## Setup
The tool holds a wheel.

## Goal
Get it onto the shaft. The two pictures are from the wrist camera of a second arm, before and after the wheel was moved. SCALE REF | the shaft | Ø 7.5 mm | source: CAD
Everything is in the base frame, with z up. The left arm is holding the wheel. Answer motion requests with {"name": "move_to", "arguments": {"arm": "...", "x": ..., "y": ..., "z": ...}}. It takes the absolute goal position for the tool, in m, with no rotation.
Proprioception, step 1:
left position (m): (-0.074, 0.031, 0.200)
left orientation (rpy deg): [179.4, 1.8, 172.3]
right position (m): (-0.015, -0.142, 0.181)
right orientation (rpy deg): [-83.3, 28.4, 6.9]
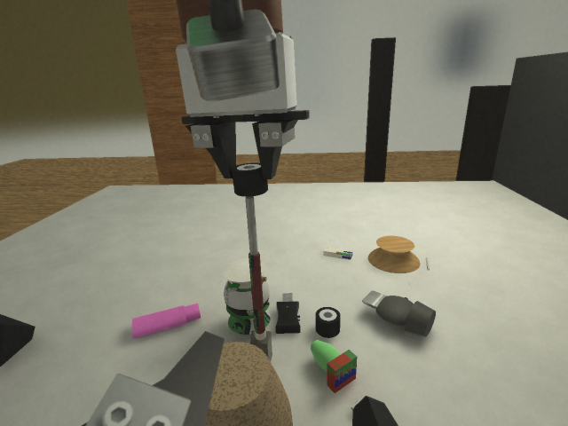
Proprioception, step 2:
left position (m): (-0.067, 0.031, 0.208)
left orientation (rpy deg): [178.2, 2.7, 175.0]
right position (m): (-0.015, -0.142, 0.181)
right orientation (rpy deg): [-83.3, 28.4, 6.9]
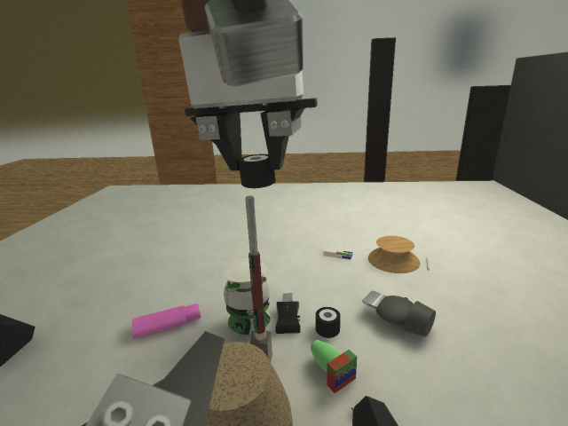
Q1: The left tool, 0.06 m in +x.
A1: {"name": "move_to", "arguments": {"arm": "left", "x": -0.007, "y": 0.031, "z": 0.208}}
